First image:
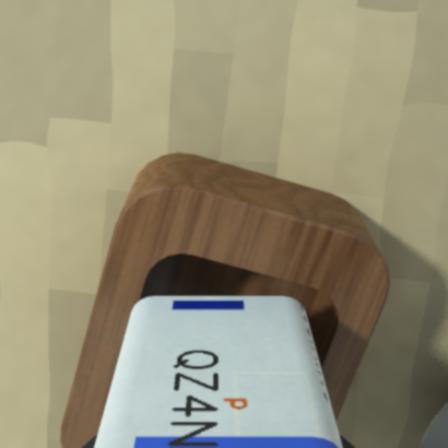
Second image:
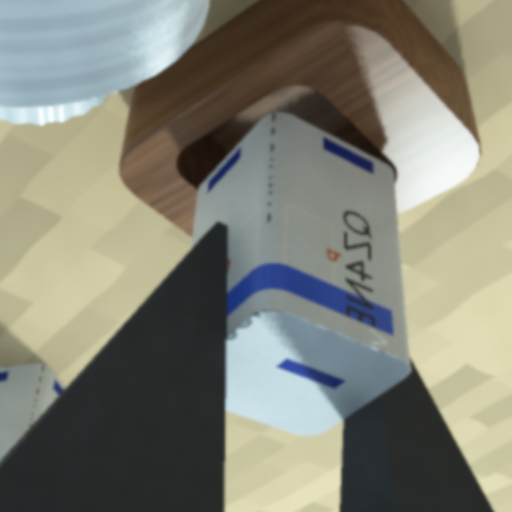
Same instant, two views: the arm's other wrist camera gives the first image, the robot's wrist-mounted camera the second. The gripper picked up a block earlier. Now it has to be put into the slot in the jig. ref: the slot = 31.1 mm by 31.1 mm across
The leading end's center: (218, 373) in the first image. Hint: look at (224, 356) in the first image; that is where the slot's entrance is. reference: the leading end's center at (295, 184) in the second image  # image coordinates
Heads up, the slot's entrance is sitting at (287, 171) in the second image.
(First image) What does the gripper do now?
Roll the block 17° clockwise, as seen from its tail end. Then guide it straight in.
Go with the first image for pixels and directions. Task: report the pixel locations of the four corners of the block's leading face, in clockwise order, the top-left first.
(129, 295), (307, 295), (301, 446), (135, 446)
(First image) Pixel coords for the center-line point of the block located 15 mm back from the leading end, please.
(218, 441)
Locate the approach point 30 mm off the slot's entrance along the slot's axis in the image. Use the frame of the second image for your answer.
(287, 311)
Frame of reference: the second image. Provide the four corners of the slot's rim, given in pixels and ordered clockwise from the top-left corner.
(161, 162), (302, 73), (410, 180), (276, 251)
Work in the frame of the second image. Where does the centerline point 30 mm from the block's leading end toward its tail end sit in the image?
(292, 331)
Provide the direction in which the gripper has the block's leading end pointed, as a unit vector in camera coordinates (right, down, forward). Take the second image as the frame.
[0.00, -0.72, 0.69]
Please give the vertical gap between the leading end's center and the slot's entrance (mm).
3.3 mm
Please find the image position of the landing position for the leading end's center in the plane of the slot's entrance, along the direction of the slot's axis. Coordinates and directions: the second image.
(294, 170)
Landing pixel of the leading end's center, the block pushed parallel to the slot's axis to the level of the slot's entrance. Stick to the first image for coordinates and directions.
(218, 360)
